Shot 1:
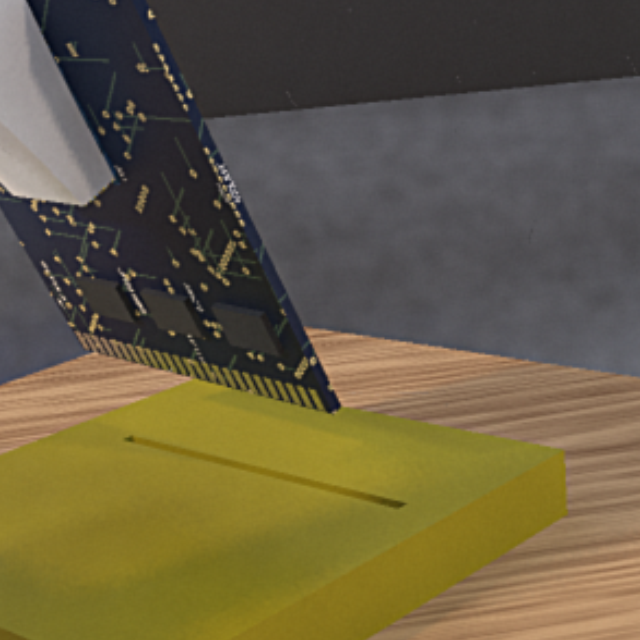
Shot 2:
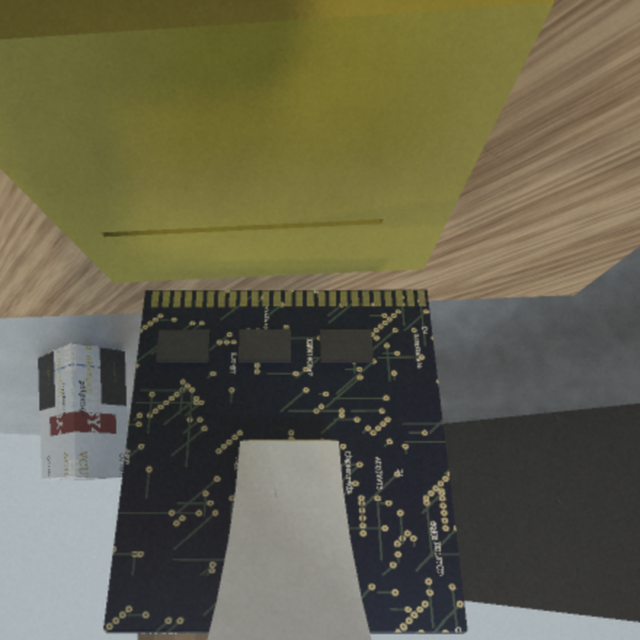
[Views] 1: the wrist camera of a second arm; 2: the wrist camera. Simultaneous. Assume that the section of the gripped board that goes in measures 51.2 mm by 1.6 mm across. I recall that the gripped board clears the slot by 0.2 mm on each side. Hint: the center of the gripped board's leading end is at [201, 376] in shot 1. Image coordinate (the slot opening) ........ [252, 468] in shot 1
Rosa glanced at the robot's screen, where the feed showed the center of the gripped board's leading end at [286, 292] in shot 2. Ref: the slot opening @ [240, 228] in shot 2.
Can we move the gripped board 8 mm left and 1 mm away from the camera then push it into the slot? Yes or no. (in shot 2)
No. Tilt the gripped board's back end 2.1° right and 25.1° away from the camera, pivoting on its leading end. Twist it 2.9° counterclockwise, as seen from its back end. Then make that move, and slide it straight in.
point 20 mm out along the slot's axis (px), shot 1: [237, 327]
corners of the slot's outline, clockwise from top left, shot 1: [122, 440], [132, 435], [406, 502], [396, 508]
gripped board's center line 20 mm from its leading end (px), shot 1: [140, 262]
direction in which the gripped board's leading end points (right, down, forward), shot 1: [0.39, 0.75, 0.53]
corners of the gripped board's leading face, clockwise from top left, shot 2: [148, 289], [423, 288], [422, 295], [150, 295]
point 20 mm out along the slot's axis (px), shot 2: [243, 337]
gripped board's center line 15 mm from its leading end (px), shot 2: [285, 359]
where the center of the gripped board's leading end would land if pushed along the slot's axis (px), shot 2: [284, 226]
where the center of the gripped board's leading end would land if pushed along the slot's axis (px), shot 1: [211, 458]
